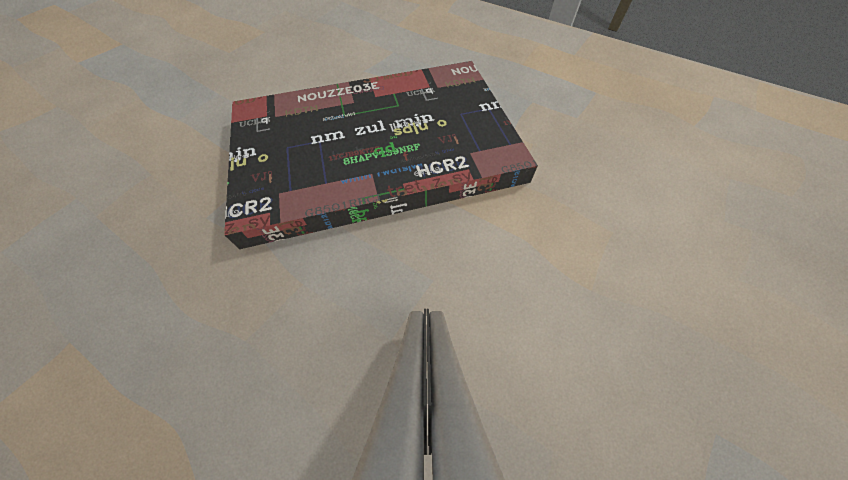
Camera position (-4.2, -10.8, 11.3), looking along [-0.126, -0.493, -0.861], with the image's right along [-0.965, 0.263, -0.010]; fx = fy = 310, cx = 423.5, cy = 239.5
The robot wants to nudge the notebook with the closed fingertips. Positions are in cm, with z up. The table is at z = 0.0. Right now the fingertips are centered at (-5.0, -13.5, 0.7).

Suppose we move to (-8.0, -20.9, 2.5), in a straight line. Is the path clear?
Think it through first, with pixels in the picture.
Path of the gripper's tip: (426, 325) to (450, 125)
Height above the table: 0.7 cm to 2.5 cm
Nothing is in the way.
Answer: Yes
